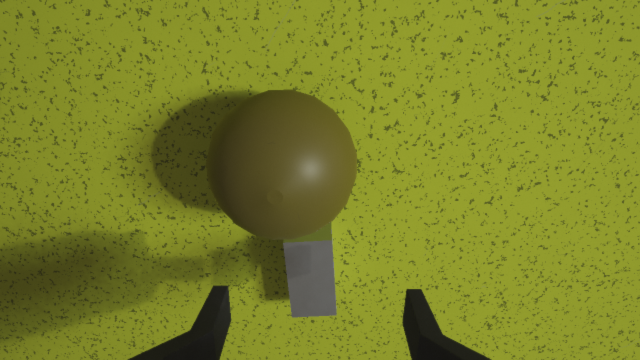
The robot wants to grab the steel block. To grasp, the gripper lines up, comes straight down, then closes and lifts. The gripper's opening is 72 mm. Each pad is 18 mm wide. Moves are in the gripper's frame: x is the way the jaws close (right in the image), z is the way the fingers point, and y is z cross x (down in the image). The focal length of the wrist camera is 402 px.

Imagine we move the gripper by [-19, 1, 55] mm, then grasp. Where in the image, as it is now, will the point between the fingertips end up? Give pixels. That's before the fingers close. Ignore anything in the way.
[282, 236]

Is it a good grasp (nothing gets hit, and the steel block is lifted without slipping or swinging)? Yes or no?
No

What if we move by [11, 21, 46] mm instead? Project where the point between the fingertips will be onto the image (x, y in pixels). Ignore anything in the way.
[337, 277]
